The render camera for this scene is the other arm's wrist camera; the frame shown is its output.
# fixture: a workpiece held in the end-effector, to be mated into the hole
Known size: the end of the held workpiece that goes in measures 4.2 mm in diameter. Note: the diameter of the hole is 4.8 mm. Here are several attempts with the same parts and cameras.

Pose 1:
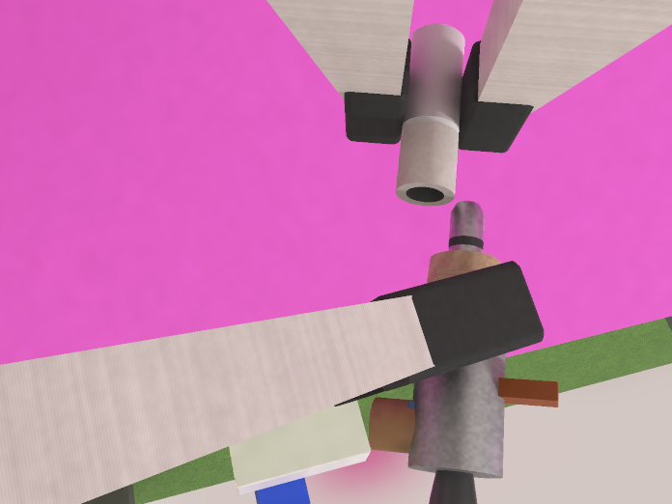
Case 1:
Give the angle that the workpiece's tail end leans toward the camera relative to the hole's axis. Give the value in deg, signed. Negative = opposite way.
0

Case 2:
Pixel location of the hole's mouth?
(424,194)

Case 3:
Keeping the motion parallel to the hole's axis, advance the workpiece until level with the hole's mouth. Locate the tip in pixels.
(467,204)

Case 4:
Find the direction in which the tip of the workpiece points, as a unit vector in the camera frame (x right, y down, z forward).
[0.11, -0.90, 0.42]

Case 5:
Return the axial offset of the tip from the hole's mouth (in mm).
0.2 mm

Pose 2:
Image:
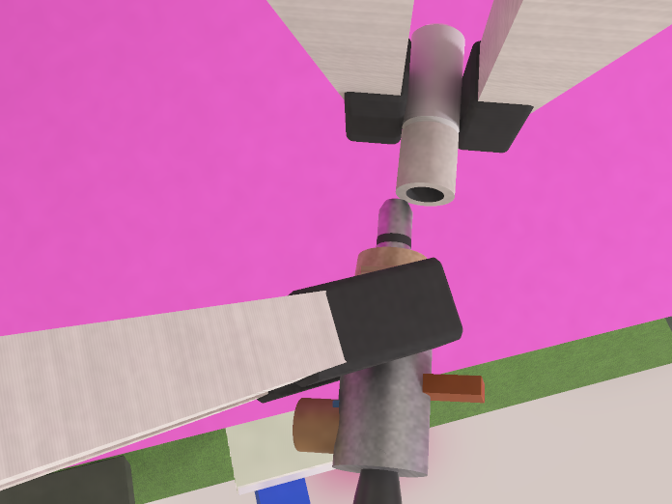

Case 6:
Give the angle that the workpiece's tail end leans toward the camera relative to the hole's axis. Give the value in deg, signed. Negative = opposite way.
2

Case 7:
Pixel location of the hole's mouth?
(424,194)

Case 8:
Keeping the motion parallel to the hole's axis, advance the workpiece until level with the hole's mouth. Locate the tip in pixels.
(397,195)

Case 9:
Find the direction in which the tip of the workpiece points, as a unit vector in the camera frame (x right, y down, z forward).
[0.09, -0.89, 0.45]

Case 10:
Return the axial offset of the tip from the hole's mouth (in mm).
1.2 mm

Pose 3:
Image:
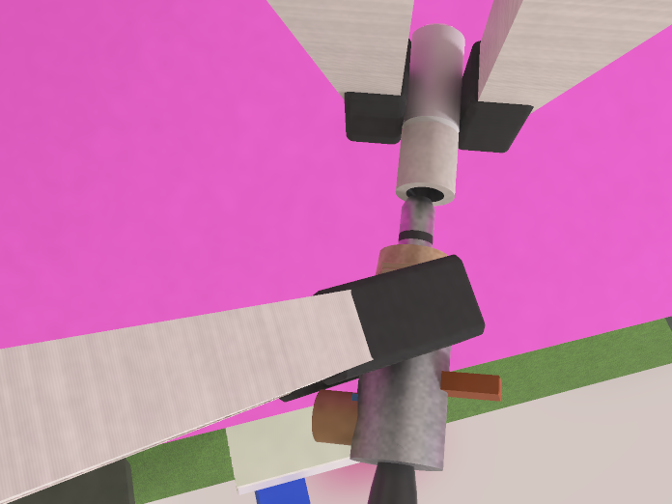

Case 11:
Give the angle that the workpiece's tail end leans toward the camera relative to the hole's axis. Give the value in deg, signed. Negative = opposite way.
0

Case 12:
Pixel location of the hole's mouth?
(424,194)

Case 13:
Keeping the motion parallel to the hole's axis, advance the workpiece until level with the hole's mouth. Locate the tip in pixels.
(419,199)

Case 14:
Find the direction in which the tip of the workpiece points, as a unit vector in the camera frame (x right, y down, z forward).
[0.12, -0.90, 0.43]

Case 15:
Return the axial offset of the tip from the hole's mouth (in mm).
0.2 mm

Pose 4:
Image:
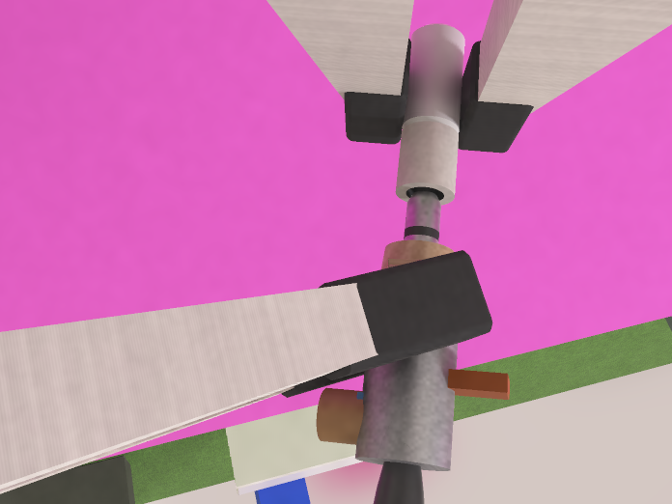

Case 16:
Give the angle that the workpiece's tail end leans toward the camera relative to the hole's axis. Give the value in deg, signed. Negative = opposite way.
0

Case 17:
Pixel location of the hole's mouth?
(424,194)

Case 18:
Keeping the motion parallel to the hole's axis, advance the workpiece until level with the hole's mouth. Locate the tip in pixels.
(424,194)

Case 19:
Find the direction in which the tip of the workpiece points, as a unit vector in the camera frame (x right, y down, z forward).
[0.12, -0.90, 0.43]

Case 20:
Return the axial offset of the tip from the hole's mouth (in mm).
0.2 mm

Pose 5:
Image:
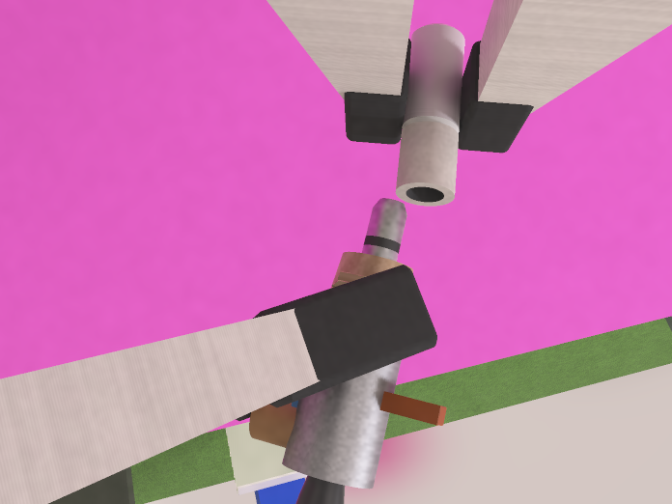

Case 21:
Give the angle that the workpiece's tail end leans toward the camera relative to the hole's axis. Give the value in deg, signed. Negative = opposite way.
-9

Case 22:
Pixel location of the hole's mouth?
(424,194)

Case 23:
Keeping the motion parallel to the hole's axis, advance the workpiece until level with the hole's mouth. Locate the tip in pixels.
(394,181)

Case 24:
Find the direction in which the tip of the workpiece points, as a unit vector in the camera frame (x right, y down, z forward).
[0.24, -0.93, 0.27]

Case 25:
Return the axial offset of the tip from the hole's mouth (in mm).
2.7 mm
